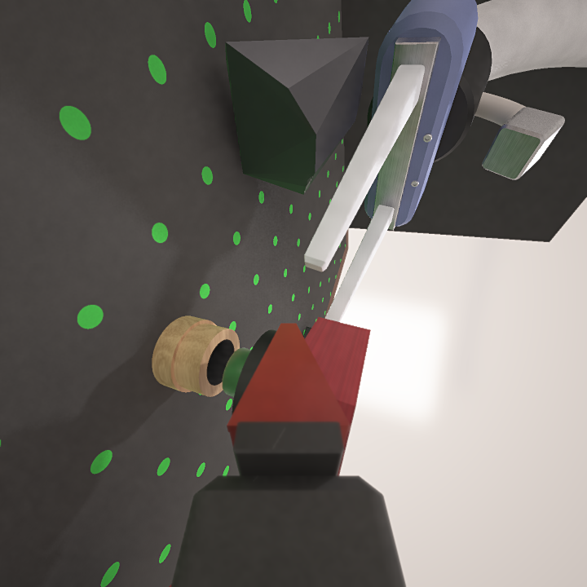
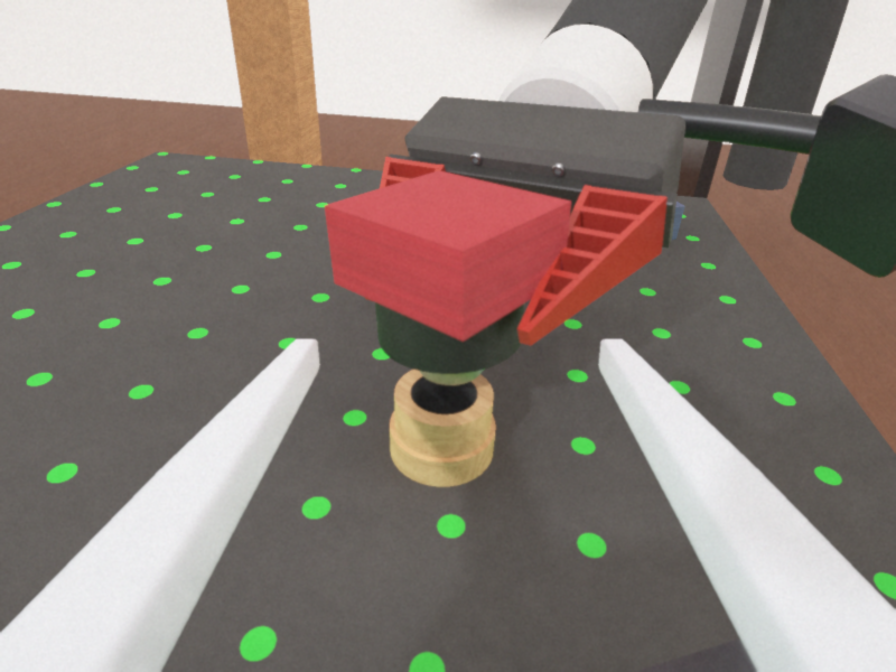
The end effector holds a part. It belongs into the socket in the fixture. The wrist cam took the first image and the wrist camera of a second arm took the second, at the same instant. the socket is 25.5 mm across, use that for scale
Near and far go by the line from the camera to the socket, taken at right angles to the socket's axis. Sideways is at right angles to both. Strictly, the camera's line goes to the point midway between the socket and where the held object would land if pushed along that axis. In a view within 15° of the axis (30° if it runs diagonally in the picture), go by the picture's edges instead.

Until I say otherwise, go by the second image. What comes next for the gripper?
Tilt the part's back end 3° right, pivoting on its leading end. Shift the part 0.002 m left and 0.002 m toward the camera. Then slide it straight in.

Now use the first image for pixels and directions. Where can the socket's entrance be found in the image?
[221, 362]

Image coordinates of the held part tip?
[235, 370]

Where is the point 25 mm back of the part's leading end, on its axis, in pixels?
[278, 384]

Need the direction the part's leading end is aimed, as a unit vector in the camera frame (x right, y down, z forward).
[-0.93, -0.21, 0.31]

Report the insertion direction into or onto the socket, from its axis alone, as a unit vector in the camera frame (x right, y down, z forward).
[-0.93, -0.16, 0.34]

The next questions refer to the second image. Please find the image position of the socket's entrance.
[444, 392]

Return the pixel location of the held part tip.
[451, 366]

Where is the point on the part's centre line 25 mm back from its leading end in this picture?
[450, 307]

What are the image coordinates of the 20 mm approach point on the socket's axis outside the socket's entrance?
[445, 348]

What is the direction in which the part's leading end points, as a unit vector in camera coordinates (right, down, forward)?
[0.01, 0.87, 0.50]

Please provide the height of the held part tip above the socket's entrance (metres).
0.011

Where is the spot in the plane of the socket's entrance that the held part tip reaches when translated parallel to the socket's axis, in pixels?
[450, 388]

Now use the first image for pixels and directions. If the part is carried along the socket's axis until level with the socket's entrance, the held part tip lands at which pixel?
[218, 365]

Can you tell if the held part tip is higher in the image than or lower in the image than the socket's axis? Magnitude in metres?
0.002 m lower

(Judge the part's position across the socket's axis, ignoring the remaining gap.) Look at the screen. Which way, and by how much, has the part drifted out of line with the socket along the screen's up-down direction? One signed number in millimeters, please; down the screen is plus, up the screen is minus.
+2 mm
